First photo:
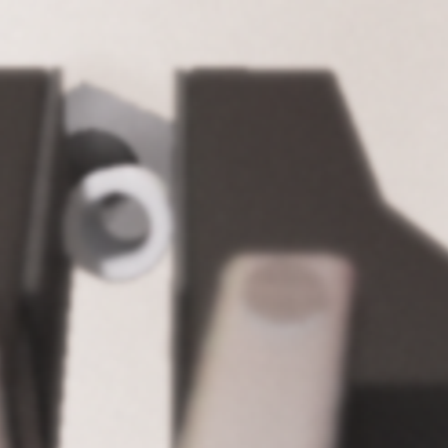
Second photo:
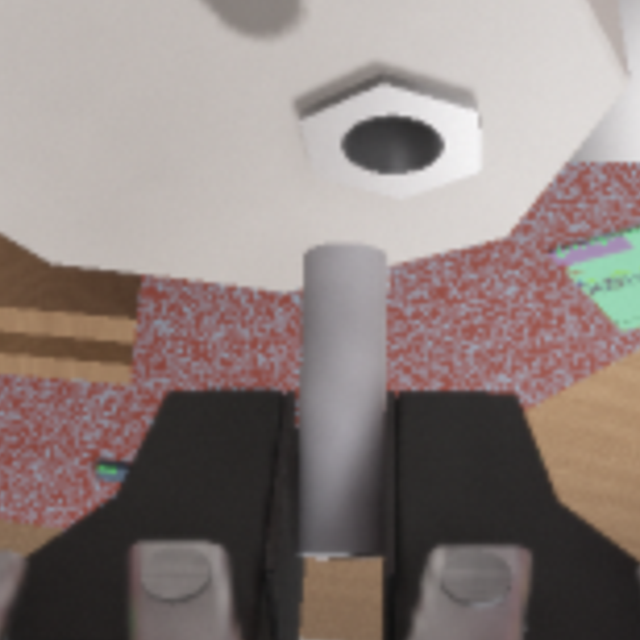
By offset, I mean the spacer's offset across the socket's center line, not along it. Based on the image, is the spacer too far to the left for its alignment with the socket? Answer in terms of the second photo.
Yes
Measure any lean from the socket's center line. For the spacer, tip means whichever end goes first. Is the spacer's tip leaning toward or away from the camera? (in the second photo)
It's leaning toward the camera.
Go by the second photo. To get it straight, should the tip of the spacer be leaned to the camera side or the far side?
Lean it 11.7° to the far side.
